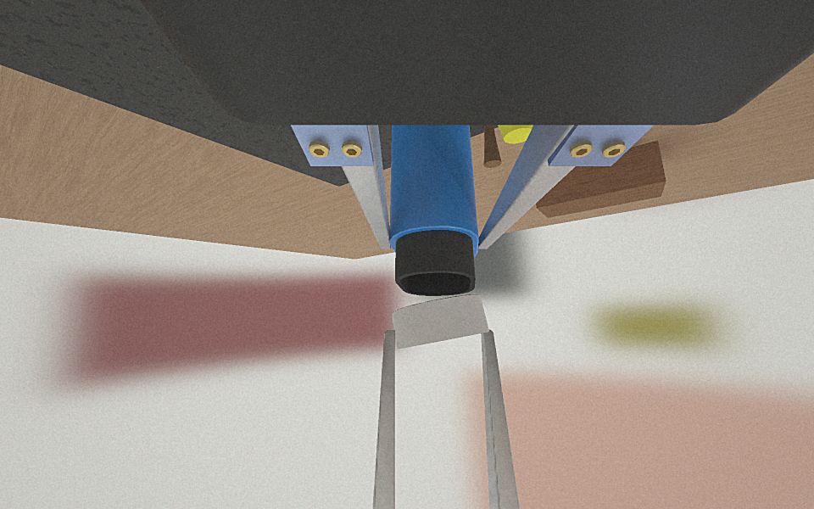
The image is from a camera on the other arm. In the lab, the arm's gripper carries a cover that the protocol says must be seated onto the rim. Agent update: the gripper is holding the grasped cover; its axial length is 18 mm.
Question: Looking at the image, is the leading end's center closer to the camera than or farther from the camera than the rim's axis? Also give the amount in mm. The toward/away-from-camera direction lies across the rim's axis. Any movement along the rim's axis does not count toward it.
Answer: 10.5 mm farther
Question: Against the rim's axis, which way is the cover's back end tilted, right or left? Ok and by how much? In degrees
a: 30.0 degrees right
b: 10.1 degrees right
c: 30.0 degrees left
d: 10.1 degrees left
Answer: b
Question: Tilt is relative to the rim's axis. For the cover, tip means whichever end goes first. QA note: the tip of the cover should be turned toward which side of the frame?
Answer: Right
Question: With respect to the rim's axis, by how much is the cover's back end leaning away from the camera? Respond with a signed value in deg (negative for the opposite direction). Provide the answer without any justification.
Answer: 4.1
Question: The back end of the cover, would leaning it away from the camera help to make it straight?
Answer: No
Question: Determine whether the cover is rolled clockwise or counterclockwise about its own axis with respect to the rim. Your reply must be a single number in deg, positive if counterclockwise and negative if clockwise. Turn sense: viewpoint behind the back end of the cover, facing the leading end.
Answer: -13.8
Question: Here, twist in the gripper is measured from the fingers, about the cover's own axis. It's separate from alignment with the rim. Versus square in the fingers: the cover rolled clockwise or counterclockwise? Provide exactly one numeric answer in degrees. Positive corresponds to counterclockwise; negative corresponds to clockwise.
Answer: 0.2
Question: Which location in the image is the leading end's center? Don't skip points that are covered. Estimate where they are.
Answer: [433, 306]
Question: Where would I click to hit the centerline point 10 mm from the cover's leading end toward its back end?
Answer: [437, 325]
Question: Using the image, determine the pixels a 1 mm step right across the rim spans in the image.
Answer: 2.0
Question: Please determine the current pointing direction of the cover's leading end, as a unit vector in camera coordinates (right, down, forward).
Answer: [-0.18, -0.94, 0.28]
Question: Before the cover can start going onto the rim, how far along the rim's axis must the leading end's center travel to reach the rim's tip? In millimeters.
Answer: 9.0 mm
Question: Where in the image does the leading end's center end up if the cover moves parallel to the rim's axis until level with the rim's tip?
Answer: [433, 289]
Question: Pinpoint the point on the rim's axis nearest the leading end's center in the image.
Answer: [437, 303]
